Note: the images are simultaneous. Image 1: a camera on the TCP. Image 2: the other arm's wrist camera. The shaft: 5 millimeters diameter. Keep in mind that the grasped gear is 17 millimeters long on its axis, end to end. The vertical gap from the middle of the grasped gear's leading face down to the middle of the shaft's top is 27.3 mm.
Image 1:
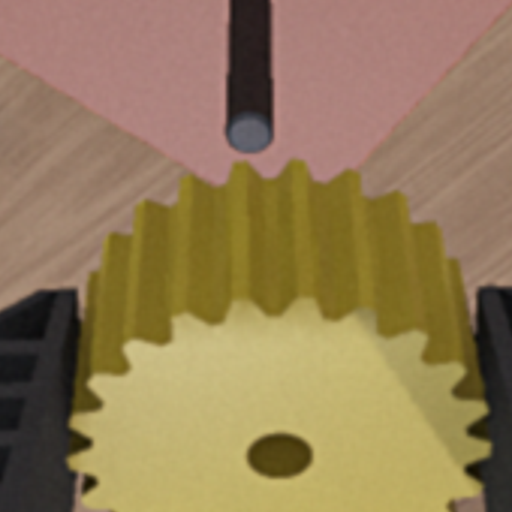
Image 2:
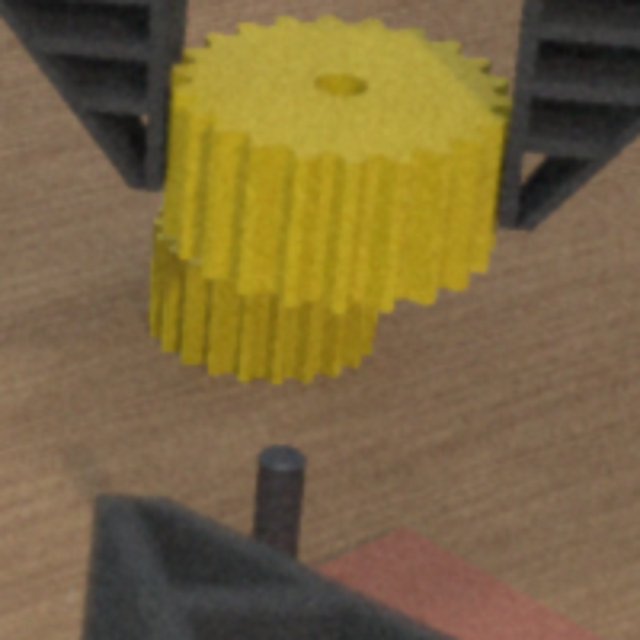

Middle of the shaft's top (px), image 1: (249, 135)
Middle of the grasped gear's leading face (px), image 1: (275, 310)
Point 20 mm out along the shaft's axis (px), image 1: (249, 257)
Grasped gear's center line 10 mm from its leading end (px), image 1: (277, 394)
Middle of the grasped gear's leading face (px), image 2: (325, 229)
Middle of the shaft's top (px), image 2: (282, 454)
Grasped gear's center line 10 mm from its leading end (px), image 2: (334, 143)
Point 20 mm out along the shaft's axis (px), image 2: (297, 289)
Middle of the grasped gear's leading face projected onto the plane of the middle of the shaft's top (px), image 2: (304, 457)
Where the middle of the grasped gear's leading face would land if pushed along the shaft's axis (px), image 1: (272, 136)
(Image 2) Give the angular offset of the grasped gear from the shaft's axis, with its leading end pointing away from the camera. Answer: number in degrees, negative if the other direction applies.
3
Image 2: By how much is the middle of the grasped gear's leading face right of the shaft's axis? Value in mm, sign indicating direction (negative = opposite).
2.3
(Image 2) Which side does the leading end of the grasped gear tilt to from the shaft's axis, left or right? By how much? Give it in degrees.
0°
